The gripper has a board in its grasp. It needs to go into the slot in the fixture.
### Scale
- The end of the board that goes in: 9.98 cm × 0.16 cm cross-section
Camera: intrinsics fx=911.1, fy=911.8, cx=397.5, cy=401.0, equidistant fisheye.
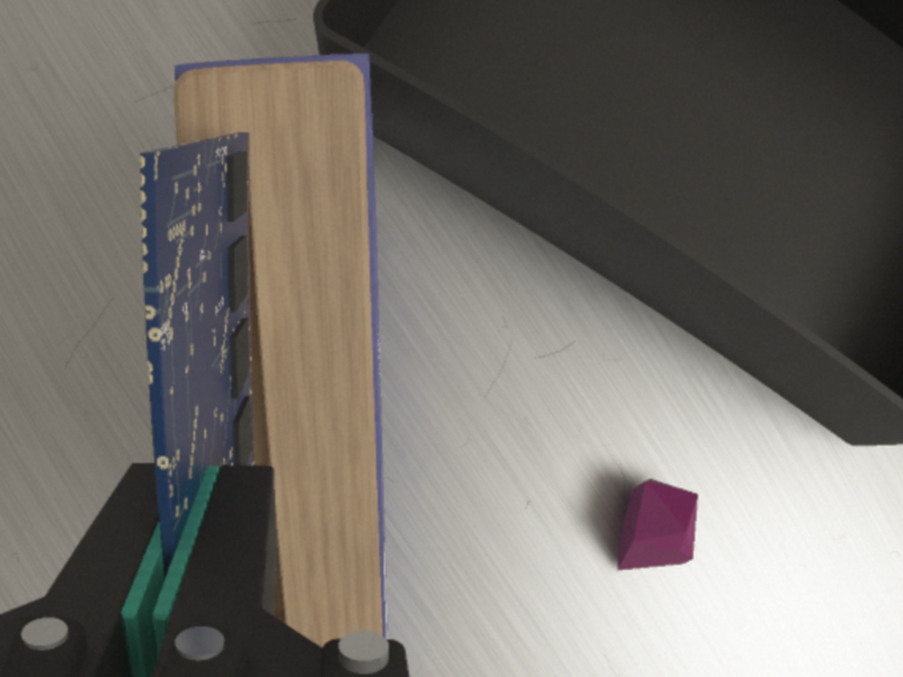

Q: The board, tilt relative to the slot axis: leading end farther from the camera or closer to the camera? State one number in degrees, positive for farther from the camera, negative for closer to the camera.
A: 4
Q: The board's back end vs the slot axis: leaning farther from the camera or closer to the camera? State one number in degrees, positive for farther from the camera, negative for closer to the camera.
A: -4
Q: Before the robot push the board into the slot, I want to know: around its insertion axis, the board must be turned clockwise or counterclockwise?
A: Counterclockwise
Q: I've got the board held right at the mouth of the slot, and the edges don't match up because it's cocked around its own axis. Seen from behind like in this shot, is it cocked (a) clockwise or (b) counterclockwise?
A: a
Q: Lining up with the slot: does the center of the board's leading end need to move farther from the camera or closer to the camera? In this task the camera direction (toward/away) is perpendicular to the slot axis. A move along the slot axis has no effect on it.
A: Farther
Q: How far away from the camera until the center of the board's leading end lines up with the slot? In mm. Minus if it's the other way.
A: 8.4
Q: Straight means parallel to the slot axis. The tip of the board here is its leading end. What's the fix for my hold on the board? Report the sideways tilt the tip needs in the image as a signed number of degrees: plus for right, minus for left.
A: -2°
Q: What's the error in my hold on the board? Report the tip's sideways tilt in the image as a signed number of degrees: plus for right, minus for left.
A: 2°
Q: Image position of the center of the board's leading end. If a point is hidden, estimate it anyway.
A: (248, 404)
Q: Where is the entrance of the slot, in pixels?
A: (256, 422)
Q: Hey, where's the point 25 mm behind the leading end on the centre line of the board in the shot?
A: (227, 454)
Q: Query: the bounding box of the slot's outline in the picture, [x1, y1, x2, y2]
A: [226, 169, 285, 624]
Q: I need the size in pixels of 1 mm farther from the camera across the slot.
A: 4.5
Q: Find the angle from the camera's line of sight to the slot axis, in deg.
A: 26 degrees
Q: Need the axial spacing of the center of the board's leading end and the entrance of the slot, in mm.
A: 11.4 mm
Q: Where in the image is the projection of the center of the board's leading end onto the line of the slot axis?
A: (249, 446)
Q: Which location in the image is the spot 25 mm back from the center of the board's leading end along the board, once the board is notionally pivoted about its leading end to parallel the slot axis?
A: (229, 466)
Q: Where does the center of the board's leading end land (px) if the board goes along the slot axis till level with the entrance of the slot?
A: (256, 381)
